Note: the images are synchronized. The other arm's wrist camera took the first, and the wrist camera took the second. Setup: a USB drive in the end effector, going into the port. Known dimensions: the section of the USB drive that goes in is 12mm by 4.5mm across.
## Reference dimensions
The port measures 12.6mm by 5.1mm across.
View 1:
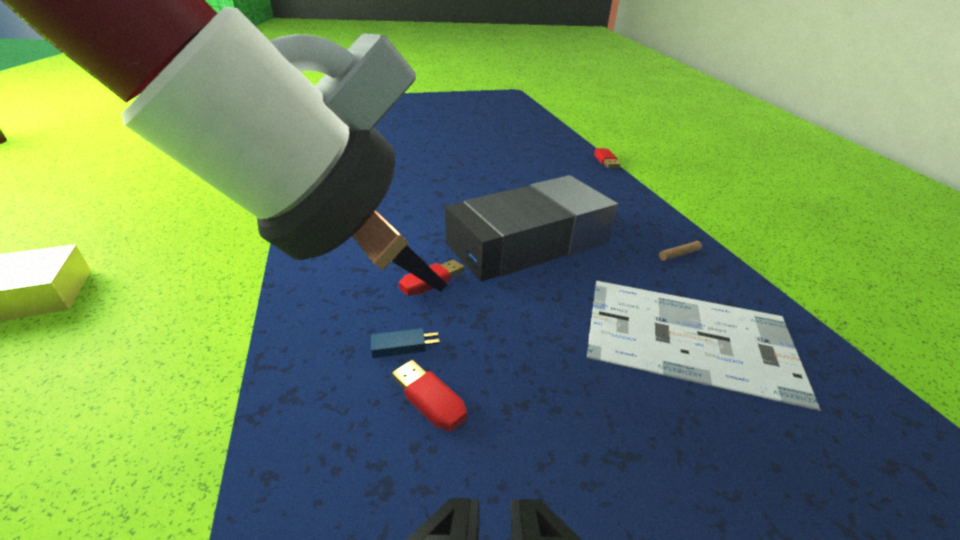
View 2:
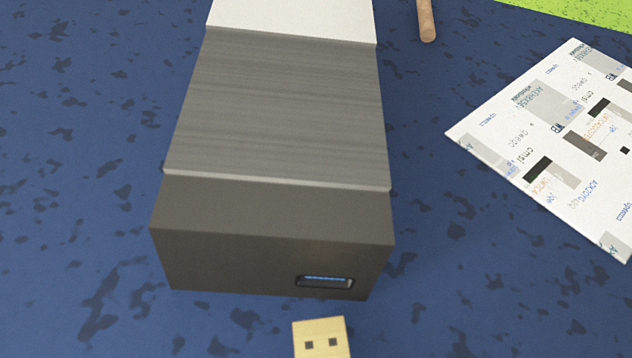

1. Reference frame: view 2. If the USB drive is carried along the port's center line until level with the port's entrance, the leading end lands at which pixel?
(318, 287)

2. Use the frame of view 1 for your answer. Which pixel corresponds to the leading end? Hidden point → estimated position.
(459, 265)

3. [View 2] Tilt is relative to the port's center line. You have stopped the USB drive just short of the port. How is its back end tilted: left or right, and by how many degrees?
Right, 8°

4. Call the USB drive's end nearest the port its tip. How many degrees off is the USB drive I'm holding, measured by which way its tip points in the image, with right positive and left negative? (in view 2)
-8°

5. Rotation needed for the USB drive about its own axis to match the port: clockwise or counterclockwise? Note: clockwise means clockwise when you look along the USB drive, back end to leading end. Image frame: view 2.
clockwise

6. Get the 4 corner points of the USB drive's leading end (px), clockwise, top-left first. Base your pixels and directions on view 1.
(453, 259), (464, 265), (465, 272), (454, 265)

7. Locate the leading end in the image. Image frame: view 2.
(318, 321)

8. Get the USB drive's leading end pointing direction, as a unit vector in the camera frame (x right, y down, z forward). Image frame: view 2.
[-0.12, -0.79, 0.60]

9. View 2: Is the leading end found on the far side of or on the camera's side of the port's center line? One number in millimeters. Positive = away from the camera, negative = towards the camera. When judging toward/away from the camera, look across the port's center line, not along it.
3

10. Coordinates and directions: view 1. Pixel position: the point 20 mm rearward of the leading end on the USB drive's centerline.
(432, 276)

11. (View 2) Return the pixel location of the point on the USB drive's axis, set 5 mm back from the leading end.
(320, 343)

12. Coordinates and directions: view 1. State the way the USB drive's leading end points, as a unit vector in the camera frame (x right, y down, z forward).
[0.79, -0.34, 0.51]

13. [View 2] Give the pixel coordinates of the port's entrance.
(324, 282)

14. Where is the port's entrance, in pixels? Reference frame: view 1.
(471, 259)

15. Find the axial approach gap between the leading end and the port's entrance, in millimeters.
8 mm

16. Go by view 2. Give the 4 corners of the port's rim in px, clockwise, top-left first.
(299, 275), (352, 279), (348, 288), (297, 285)

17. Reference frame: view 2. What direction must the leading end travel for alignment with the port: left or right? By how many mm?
right, 2 mm

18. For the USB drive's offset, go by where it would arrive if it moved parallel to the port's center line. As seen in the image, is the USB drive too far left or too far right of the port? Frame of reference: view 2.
Too far left

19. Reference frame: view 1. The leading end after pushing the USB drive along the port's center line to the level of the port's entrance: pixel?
(470, 262)

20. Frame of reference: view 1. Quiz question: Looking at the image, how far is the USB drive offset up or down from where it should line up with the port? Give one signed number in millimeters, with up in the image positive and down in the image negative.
-2 mm
